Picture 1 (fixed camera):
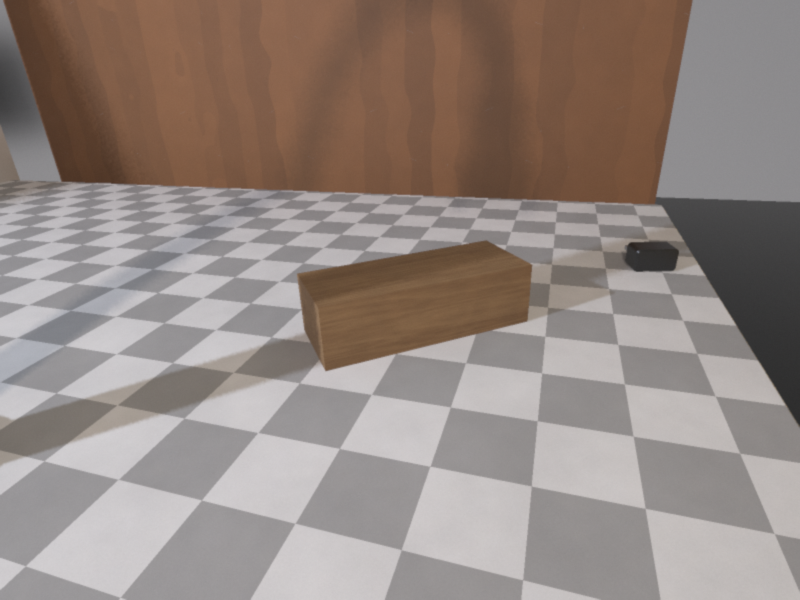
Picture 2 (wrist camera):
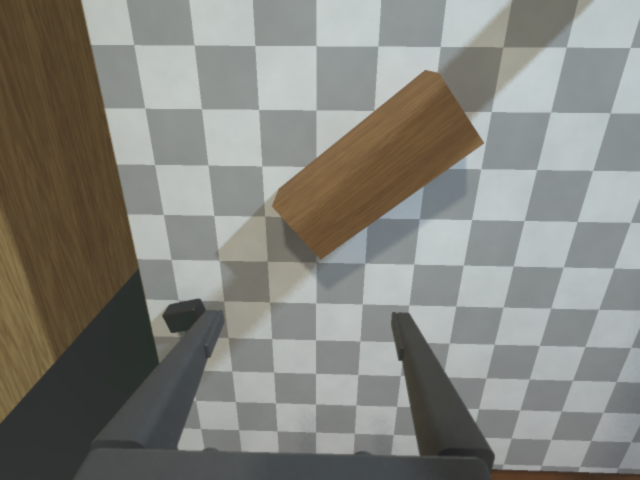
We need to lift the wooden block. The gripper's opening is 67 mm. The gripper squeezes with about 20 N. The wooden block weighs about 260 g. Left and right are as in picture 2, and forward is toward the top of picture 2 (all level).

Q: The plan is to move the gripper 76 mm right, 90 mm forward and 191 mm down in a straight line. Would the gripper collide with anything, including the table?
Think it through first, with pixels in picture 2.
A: Path of the gripper's tip: (307, 316) to (425, 60)
Height above the table: 214 mm to 22 mm
Nothing is in the way.
Answer: No
